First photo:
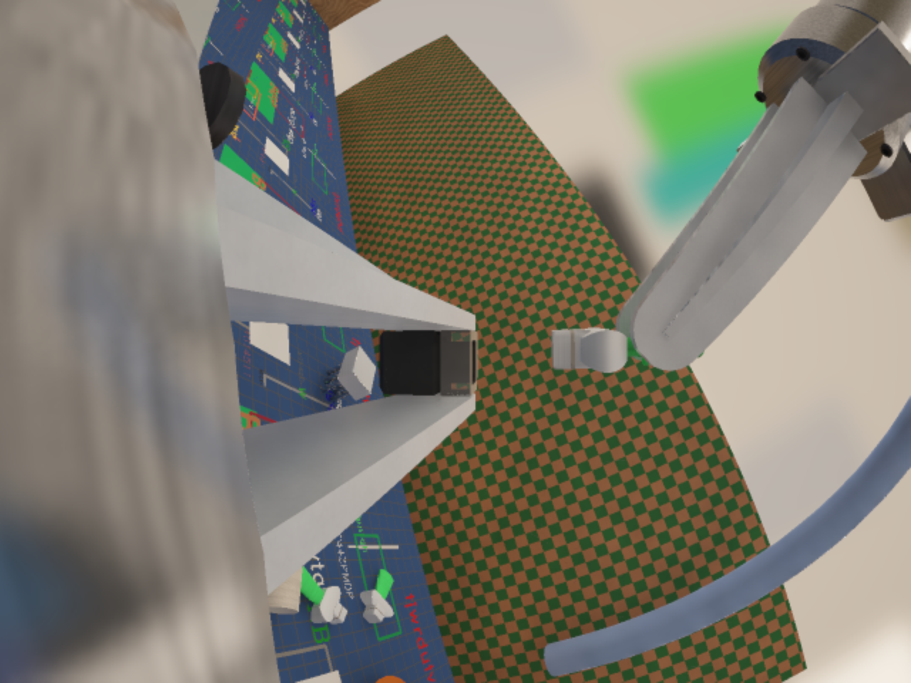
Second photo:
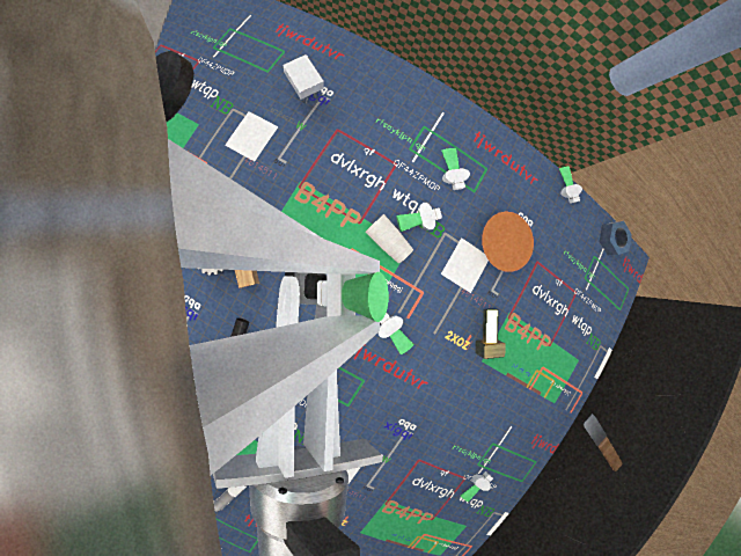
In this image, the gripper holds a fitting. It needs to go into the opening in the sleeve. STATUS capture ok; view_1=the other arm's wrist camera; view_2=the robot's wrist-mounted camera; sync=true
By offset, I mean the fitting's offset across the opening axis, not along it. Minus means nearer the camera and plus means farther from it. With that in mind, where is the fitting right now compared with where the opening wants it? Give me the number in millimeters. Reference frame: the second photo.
-3.9 mm

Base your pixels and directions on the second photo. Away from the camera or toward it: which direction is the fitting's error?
Toward the camera.

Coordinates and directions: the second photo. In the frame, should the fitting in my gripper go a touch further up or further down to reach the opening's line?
up

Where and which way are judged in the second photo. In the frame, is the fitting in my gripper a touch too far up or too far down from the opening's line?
down

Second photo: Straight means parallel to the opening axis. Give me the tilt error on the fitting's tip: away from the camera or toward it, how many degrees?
Away from the camera, 2°
